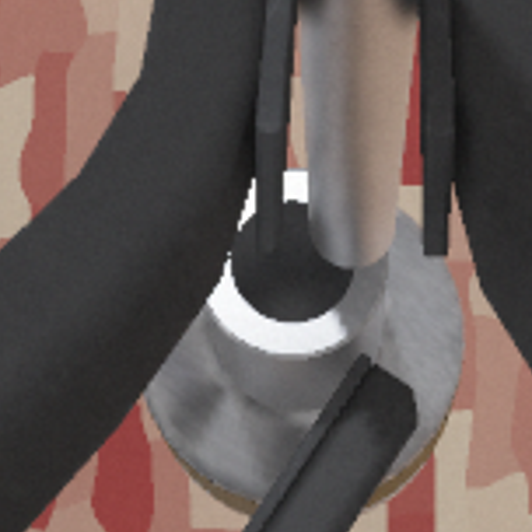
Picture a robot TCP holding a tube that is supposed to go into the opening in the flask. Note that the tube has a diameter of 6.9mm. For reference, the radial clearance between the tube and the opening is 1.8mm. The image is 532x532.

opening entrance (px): (292, 261)
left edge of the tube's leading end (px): (309, 226)
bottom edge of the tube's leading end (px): (352, 268)
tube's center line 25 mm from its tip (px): (354, 149)
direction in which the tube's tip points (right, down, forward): [0.02, 0.33, 0.95]
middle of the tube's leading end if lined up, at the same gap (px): (290, 239)
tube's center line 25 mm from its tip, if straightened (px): (354, 149)
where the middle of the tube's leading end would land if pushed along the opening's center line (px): (351, 247)
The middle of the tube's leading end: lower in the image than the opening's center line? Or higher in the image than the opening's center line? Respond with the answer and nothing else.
higher
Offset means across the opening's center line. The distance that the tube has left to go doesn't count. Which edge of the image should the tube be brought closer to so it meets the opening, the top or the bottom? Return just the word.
bottom
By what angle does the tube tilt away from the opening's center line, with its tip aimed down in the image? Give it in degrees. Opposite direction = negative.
0
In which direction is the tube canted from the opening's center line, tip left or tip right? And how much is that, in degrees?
0°
